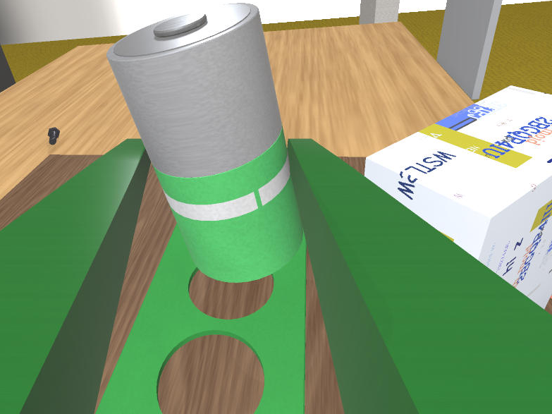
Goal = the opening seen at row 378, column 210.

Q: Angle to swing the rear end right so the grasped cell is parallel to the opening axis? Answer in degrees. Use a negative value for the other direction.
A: 8.2
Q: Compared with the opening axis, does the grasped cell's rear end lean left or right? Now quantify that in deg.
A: 8.2 degrees left
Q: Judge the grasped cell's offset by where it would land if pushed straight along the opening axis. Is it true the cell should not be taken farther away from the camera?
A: Yes
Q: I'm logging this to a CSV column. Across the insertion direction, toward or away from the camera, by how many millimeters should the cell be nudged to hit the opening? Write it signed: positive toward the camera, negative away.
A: 14
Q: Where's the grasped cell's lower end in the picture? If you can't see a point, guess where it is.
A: (245, 237)
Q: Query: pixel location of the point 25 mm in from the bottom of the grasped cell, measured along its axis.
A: (224, 167)
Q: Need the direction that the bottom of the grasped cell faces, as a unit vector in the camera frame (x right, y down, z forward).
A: [0.26, 0.82, 0.51]
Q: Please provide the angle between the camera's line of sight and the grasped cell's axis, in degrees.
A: 47.4
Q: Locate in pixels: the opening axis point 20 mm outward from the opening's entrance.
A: (201, 338)
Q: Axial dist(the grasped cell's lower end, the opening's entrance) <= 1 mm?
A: No
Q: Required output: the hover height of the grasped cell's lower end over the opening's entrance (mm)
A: 43
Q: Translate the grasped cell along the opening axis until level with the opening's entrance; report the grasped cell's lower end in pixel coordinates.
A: (255, 329)
